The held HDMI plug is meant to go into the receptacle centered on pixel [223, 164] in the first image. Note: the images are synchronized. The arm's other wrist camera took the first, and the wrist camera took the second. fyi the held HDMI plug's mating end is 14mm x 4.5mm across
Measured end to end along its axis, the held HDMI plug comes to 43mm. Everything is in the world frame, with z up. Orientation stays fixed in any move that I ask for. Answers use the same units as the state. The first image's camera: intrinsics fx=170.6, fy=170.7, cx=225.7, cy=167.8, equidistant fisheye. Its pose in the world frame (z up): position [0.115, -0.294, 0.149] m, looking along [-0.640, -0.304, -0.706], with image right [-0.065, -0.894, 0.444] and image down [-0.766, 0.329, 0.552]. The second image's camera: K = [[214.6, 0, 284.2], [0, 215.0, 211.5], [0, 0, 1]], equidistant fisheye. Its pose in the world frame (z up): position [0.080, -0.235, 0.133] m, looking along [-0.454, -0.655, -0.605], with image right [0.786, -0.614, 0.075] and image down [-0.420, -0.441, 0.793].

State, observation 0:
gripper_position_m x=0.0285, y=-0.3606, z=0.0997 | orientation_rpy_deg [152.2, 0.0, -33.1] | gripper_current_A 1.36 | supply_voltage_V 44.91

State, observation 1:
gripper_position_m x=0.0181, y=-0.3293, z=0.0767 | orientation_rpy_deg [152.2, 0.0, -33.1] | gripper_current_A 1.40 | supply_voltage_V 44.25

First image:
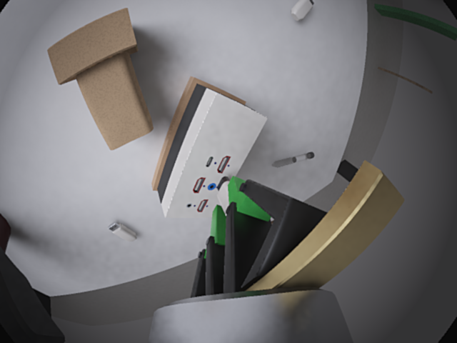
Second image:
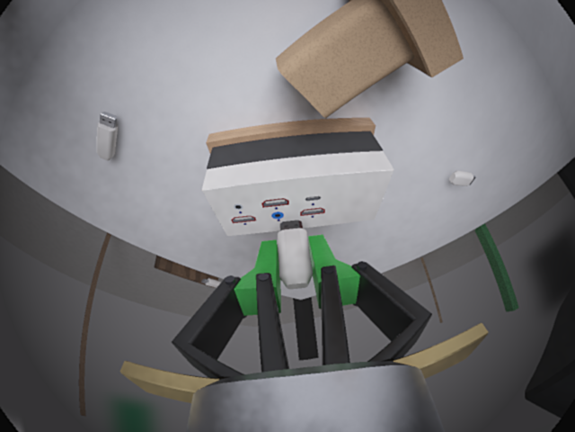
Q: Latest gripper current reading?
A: 1.40 A

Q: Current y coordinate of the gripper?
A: -0.3293 m

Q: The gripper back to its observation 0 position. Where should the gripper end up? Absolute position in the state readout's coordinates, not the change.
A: x=0.0285, y=-0.3606, z=0.0997
